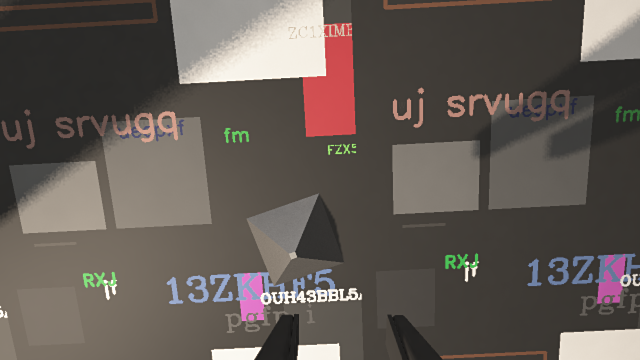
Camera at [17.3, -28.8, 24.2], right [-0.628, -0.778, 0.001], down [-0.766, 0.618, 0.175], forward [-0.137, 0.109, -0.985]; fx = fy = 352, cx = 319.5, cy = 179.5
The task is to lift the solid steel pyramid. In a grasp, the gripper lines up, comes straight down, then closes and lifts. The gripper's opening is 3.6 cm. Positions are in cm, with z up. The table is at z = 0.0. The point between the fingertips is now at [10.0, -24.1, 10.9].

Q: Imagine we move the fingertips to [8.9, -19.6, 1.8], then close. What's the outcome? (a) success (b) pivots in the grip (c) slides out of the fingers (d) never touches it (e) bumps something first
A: d

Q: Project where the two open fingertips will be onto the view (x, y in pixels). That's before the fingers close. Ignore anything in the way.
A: [266, 298] and [318, 299]

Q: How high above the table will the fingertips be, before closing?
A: 1.8 cm

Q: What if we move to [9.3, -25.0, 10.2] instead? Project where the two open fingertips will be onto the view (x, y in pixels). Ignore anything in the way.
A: [326, 318] and [410, 318]

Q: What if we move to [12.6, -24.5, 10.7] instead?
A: [265, 273] and [354, 274]

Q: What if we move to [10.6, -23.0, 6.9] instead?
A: [280, 286] and [348, 287]

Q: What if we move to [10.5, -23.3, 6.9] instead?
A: [286, 285] and [354, 285]
